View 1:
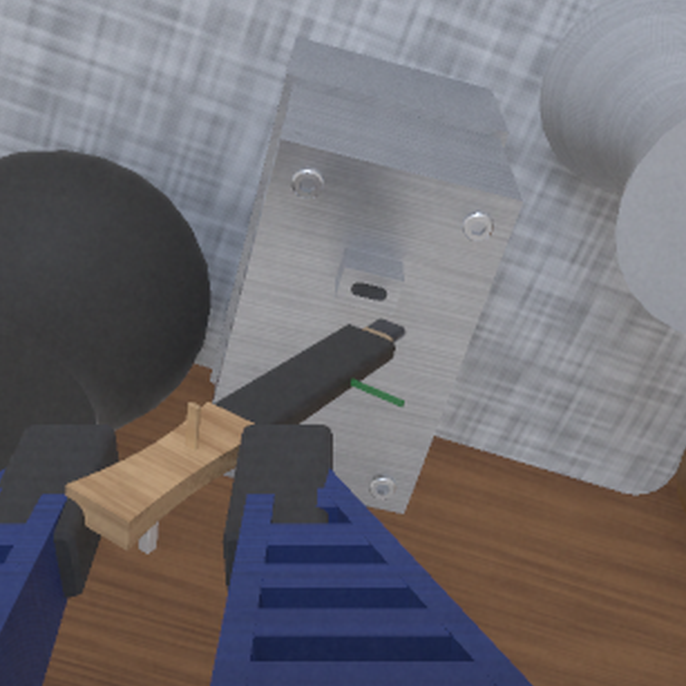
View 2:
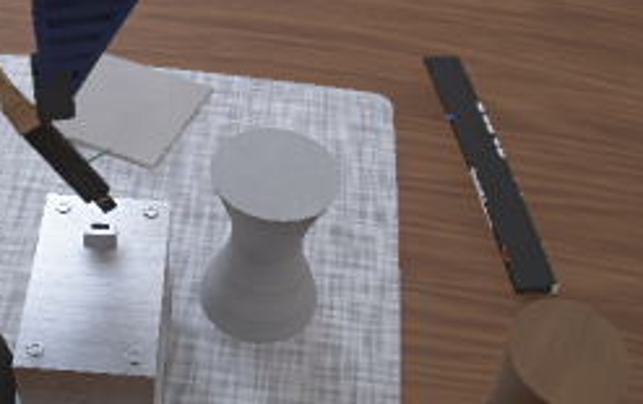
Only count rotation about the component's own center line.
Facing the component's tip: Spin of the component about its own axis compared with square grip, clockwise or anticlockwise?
Anticlockwise
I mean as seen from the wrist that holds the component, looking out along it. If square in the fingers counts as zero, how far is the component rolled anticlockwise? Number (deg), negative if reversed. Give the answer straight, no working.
-9
